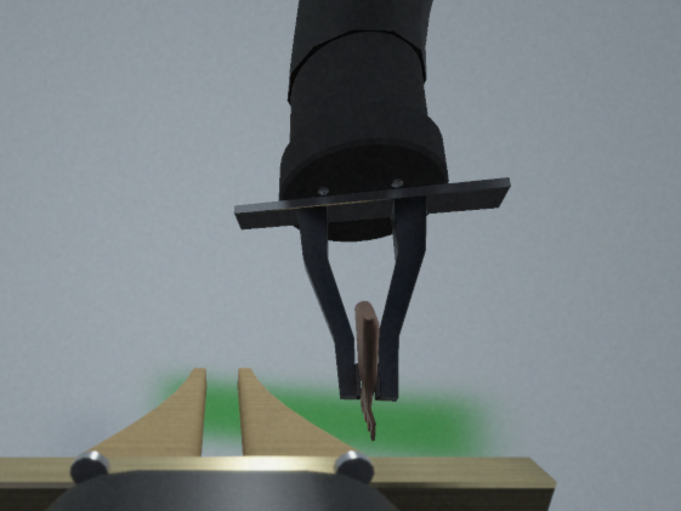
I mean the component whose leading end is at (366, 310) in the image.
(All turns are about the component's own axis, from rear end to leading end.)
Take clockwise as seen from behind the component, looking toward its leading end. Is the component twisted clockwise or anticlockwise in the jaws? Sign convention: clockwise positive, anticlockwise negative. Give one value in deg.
15
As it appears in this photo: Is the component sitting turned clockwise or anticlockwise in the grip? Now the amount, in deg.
anticlockwise, 15°
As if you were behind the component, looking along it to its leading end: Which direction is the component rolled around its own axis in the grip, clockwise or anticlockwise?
clockwise
